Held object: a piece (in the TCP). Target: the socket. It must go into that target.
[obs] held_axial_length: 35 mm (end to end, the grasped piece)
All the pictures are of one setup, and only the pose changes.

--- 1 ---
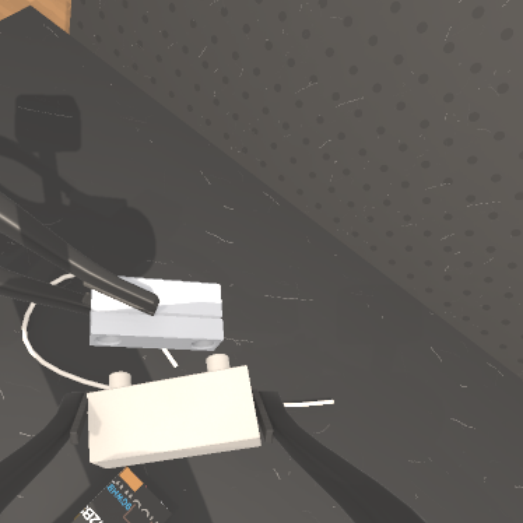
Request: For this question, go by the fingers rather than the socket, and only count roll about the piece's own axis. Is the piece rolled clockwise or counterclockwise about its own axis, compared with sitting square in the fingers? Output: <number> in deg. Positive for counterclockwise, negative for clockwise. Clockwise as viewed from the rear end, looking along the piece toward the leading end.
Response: 12
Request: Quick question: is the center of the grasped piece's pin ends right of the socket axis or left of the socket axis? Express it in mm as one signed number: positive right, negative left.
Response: 4.2
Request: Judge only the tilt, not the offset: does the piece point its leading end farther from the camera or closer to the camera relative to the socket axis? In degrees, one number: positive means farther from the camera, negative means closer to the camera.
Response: 4
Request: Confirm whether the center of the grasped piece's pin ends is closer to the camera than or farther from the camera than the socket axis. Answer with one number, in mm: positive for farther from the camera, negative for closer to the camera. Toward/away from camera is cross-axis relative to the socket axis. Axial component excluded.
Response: -4.3
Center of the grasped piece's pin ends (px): x=167, y=366
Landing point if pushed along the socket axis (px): x=166, y=338

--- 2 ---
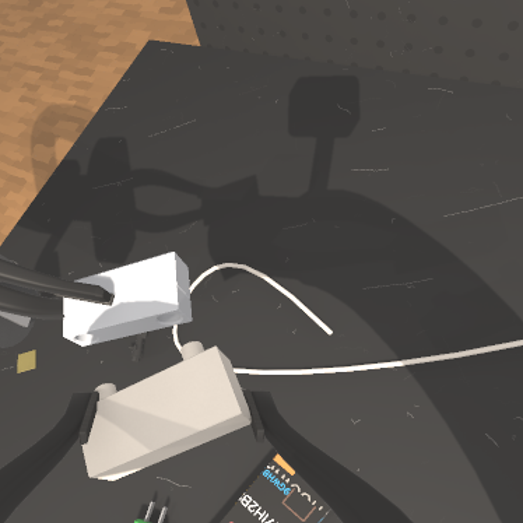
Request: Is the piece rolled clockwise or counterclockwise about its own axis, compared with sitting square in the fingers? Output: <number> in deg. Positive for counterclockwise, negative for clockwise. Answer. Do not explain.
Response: 24
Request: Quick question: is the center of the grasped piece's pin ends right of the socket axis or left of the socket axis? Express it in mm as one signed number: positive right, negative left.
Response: 7.7
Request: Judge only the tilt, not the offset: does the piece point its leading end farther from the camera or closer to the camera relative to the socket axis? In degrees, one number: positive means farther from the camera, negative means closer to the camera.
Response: 9
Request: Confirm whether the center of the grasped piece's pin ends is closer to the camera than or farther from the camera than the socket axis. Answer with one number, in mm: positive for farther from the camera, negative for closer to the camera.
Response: -3.9
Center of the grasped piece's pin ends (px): x=146, y=367
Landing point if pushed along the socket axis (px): x=144, y=325

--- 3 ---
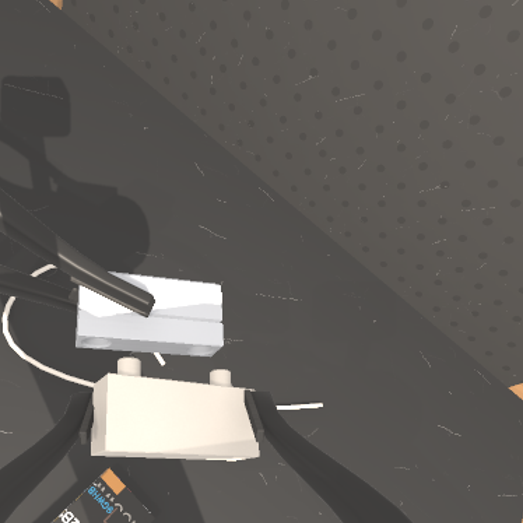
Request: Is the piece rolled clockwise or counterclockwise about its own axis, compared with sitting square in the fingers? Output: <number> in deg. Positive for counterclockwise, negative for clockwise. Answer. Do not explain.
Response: -26
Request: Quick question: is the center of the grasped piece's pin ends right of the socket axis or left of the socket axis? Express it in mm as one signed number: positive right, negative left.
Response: 10.4
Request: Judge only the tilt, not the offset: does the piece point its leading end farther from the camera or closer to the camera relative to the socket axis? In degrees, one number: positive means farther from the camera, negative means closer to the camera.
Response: 0
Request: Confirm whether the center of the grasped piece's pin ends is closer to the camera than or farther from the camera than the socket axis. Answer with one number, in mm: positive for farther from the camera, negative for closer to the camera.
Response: 10.2
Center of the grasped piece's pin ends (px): x=176, y=366
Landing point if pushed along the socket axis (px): x=176, y=355

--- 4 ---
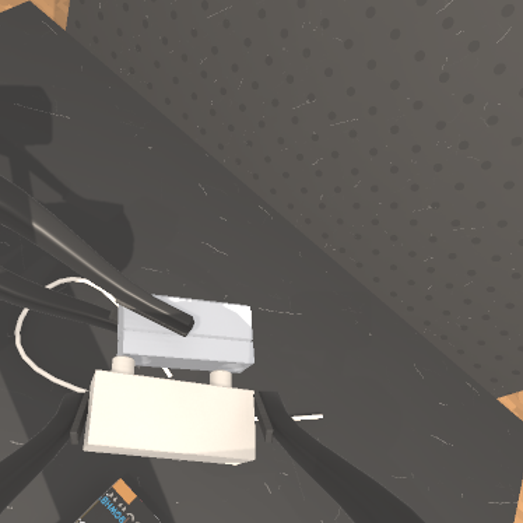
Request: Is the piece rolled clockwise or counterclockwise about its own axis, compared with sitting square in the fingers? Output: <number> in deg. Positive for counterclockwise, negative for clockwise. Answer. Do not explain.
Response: -16
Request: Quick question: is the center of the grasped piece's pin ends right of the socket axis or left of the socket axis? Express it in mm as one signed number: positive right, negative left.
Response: -5.0
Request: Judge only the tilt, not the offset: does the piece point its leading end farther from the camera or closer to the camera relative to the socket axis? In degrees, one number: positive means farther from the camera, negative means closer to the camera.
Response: 1
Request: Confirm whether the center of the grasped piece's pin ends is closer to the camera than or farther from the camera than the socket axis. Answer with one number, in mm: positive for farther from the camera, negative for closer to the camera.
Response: -3.4
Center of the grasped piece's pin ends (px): x=173, y=366
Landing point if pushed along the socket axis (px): x=173, y=361

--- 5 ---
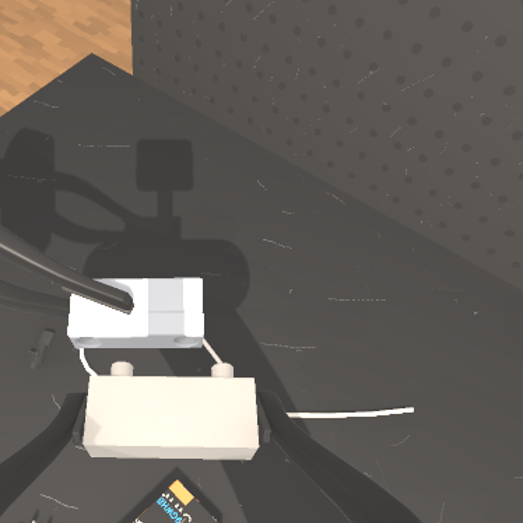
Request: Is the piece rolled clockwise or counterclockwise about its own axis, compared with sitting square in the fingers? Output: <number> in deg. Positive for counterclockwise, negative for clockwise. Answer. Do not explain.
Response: 0
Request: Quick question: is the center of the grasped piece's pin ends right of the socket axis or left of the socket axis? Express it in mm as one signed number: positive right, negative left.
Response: 14.4
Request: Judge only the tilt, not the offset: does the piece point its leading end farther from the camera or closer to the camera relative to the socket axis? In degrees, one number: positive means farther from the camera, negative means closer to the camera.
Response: 5
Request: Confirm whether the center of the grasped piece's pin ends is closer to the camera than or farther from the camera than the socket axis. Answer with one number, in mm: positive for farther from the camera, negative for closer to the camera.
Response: -1.5
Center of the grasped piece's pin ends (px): x=172, y=366
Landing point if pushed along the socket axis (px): x=172, y=341

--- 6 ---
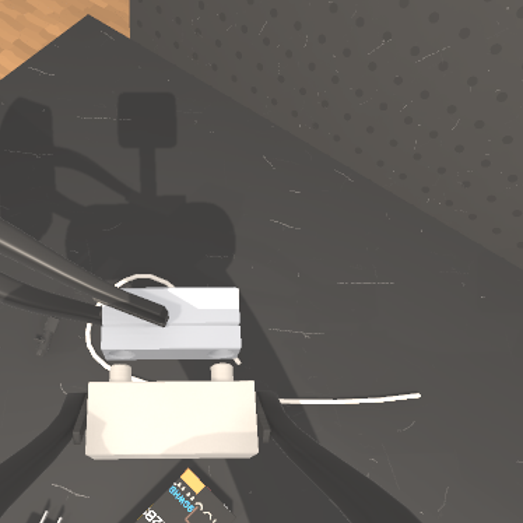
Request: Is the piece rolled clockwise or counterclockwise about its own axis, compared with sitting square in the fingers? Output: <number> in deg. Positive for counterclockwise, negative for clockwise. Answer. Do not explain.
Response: 0
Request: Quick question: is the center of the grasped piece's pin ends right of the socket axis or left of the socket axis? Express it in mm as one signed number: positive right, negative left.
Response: 0.0
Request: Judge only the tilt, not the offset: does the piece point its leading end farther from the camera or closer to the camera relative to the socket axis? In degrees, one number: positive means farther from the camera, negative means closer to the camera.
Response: 0
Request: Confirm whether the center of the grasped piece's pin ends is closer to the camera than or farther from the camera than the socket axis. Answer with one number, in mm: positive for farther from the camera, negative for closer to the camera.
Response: 0.0
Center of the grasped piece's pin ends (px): x=171, y=366
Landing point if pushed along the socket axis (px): x=171, y=354

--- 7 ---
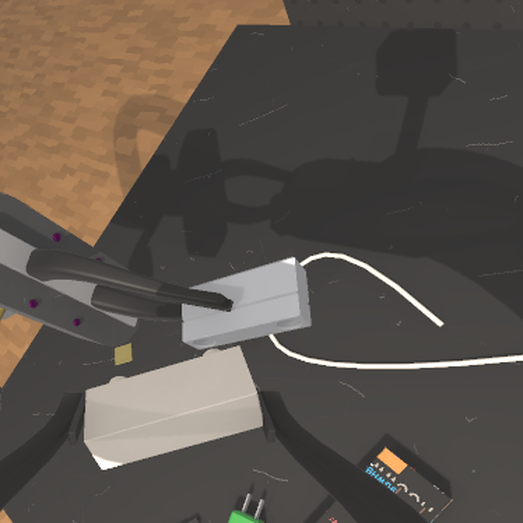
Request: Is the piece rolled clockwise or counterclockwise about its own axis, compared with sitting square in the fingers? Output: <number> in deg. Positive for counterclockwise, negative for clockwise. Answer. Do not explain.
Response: 15
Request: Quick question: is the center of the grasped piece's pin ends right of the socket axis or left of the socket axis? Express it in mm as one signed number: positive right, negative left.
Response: -33.3
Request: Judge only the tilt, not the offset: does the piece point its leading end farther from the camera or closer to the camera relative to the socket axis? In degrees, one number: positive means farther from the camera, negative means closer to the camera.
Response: 33
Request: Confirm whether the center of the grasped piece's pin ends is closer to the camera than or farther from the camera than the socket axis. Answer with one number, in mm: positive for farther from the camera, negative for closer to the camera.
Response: -7.4
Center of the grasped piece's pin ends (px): x=165, y=369
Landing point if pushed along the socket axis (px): x=165, y=331

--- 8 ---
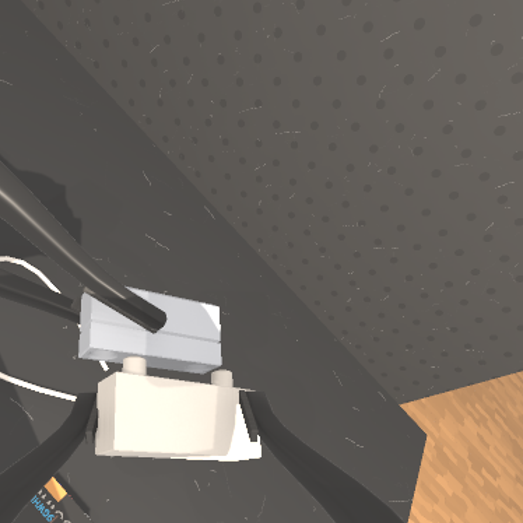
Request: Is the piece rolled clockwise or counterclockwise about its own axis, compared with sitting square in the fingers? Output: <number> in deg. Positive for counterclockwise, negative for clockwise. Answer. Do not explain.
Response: -30
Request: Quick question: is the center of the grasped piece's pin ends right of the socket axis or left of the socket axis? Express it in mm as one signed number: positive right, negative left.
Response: 10.9
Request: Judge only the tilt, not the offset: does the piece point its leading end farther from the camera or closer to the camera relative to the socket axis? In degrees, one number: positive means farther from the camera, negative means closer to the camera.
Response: 0
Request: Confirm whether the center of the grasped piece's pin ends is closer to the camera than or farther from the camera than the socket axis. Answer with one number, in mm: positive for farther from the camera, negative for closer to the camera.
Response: 5.2
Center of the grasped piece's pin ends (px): x=180, y=366
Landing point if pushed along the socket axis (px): x=180, y=365
